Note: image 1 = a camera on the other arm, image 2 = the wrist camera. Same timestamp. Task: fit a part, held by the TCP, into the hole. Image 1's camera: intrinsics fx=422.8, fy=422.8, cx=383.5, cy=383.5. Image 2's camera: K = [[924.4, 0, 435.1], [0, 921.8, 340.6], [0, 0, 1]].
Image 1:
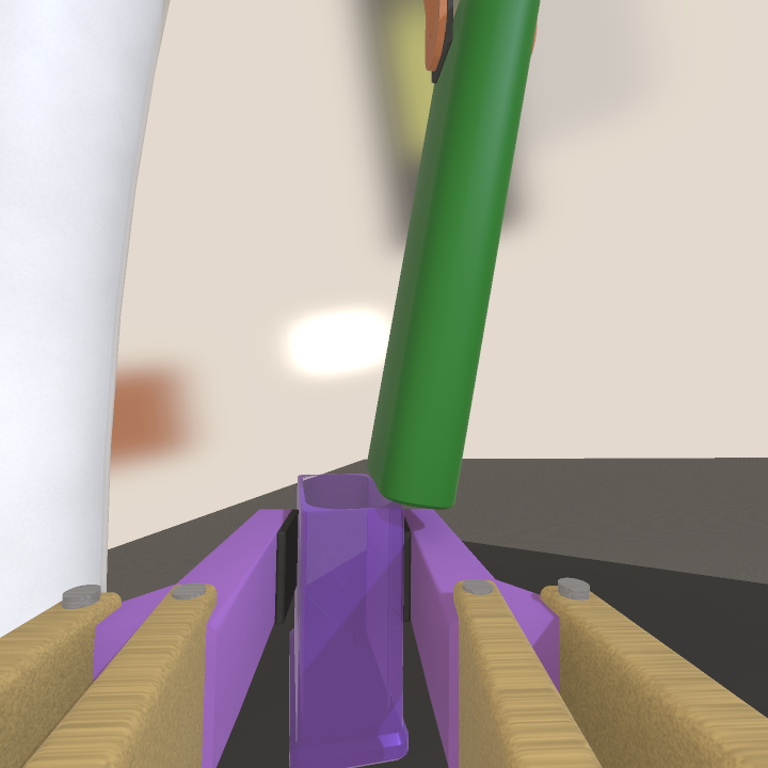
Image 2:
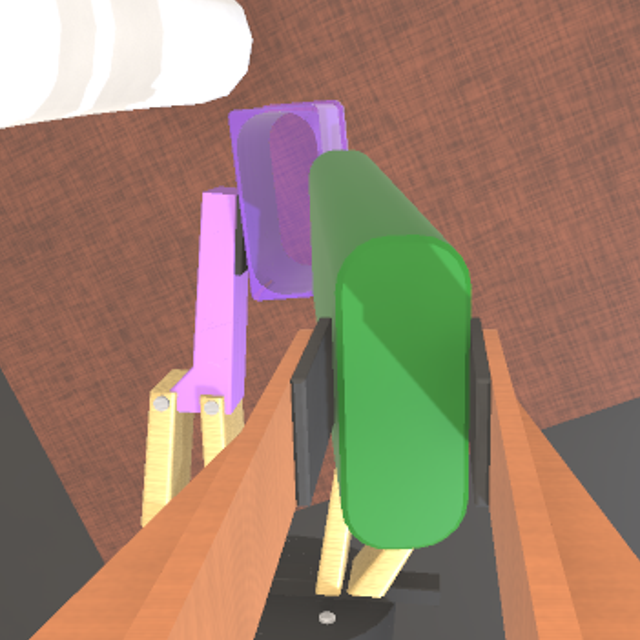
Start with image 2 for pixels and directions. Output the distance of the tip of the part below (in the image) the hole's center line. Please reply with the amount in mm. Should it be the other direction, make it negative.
8.3
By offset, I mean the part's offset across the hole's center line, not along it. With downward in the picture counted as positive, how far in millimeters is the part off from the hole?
+8.3 mm
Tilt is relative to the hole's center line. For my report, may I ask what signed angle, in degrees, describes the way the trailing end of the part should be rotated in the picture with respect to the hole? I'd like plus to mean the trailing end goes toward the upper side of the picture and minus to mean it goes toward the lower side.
+2.4°
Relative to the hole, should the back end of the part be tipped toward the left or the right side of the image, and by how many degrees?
Toward the left side, 9.2 degrees
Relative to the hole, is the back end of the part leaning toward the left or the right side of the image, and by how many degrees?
Toward the right side, 9.2 degrees
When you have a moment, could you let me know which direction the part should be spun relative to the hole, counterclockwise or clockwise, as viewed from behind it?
Counterclockwise
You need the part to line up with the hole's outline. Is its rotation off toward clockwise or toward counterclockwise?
It's off toward clockwise.
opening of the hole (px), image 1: [341, 488]
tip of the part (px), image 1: [403, 484]
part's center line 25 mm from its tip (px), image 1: [419, 397]
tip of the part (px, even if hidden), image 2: [344, 235]
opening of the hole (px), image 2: [283, 205]
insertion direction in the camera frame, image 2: [0.00, -0.25, 0.97]
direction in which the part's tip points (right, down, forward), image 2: [-0.16, -0.28, 0.95]
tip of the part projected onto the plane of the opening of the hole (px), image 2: [345, 234]
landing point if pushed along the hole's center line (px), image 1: [403, 492]
